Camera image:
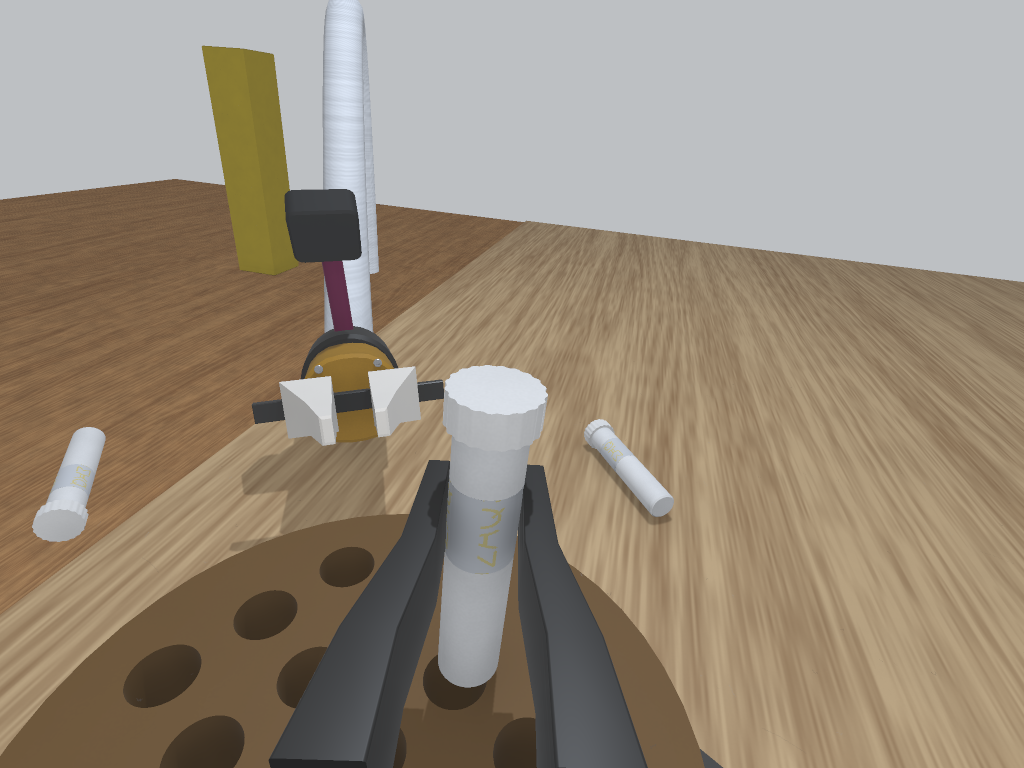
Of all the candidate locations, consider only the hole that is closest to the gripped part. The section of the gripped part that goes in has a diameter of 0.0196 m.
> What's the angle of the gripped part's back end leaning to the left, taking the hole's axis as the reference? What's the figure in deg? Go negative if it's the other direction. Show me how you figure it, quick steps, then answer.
Tip at (468, 659)
50 mm back along its center line: (480, 546)
If it were straight, that would be at (473, 546)
The difference has a component of 6.0 px to the right
At about 3.56 px/mm, that's 6.0 / 3.56 = 1.7 mm
Its back end leans asin(1.7 / 50) = 2° that way, so its tip points to the left
Answer: -2
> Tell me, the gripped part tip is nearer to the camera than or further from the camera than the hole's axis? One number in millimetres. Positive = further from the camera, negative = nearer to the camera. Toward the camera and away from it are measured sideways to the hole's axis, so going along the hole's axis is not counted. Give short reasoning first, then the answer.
Tip at (468, 659), hole at (455, 677)
Gap along the axis ≈ 4.4 mm
Pushed straight in, it lands at (467, 668)
Its miss has a component of 9.4 px further from the camera
Scale that way ≈ 2.92 px/mm
Offset = 9.4 / 2.92 = 3.2 mm
Answer: 3.2
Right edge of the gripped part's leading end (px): (495, 660)
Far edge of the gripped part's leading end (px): (468, 635)
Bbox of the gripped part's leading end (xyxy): [440, 635, 494, 686]
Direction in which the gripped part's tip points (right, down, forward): [-0.11, 0.88, 0.46]
